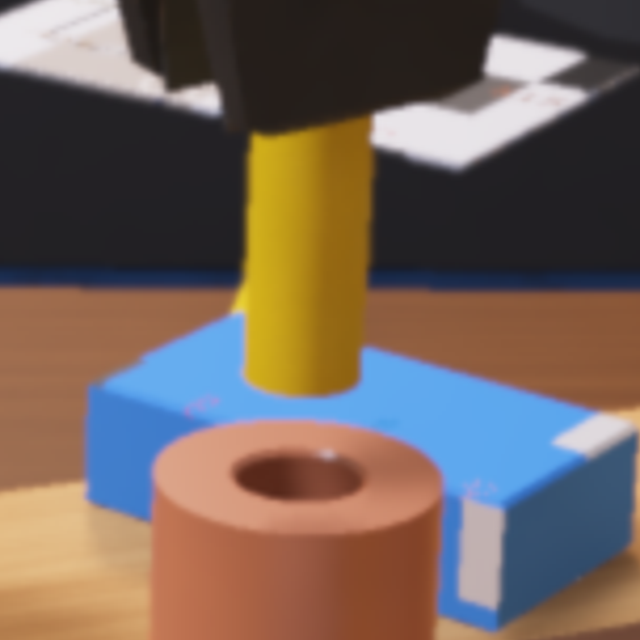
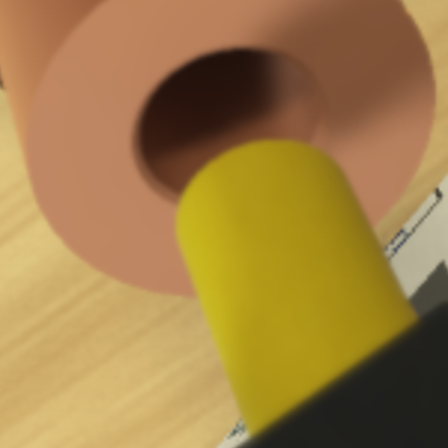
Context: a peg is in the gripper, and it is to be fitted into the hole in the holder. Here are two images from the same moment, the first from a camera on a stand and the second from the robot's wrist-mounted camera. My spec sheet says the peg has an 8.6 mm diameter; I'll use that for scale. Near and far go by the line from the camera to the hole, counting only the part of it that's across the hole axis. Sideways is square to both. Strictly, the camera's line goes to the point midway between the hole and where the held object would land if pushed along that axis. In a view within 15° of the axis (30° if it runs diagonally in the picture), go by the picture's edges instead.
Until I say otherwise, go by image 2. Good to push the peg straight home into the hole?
Yes. It's lined up and straight, so slide it straight in.
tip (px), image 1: [302, 376]
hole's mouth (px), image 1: [299, 474]
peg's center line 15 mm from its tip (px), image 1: [310, 179]
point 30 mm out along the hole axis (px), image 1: [316, 80]
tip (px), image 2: [263, 214]
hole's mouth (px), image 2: [230, 131]
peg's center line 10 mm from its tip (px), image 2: [317, 338]
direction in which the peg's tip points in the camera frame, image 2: [-0.04, -0.55, 0.83]
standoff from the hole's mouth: 7.7 mm
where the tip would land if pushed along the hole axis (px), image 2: [228, 132]
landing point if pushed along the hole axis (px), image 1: [297, 475]
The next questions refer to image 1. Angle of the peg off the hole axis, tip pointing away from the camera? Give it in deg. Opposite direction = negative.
0
